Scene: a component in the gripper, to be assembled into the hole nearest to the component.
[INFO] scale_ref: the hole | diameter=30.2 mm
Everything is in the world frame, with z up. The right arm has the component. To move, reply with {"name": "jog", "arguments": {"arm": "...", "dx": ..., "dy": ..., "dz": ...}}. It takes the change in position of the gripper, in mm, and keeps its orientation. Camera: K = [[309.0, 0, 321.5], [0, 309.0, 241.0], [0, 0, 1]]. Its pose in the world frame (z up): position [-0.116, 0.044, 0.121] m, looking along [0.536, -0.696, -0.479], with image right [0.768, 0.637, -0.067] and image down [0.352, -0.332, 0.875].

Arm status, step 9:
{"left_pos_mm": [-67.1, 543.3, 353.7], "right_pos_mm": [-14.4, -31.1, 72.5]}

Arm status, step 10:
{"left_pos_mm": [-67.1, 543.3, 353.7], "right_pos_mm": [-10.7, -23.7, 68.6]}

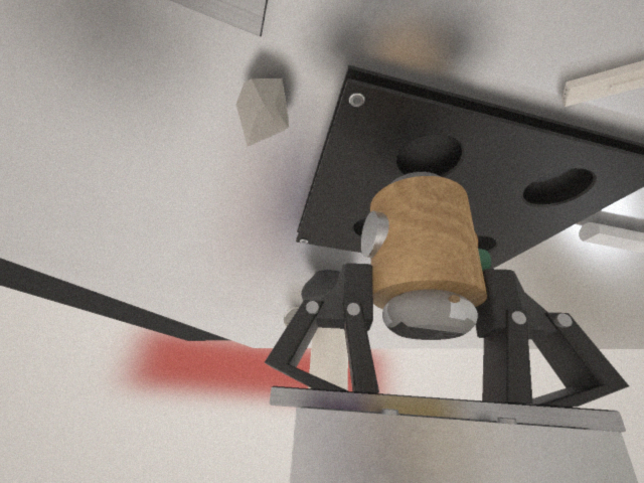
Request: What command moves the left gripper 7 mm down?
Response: {"name": "jog", "arguments": {"arm": "left", "dx": 0.0, "dy": 0.0, "dz": -7.0}}
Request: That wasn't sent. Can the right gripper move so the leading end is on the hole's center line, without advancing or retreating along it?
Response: {"name": "jog", "arguments": {"arm": "right", "dx": 2.0, "dy": 7.5, "dz": 0.0}}
